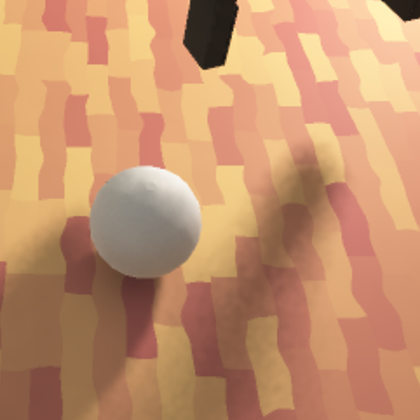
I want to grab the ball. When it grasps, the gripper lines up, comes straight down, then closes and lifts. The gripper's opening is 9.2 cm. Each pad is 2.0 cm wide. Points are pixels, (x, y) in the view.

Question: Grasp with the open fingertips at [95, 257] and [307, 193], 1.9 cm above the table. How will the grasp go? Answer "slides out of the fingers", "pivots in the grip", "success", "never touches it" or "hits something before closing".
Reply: success
